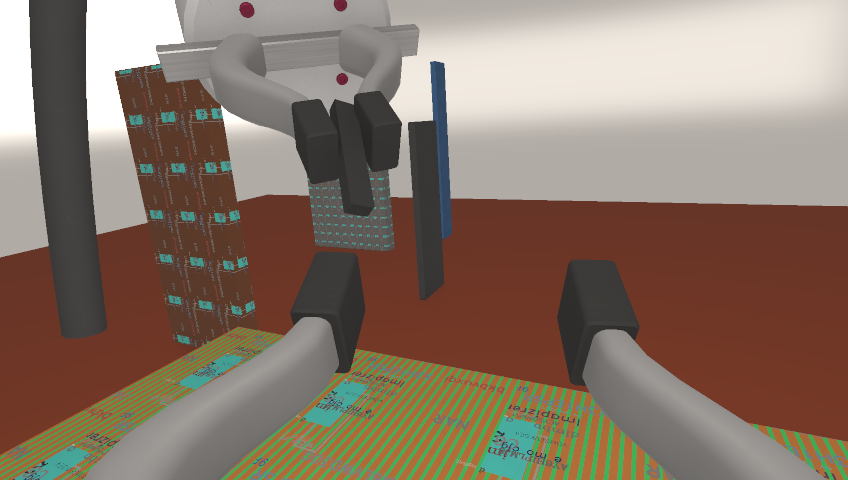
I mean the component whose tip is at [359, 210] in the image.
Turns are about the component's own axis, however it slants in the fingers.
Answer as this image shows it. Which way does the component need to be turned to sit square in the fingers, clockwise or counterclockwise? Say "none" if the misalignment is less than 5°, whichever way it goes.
counterclockwise
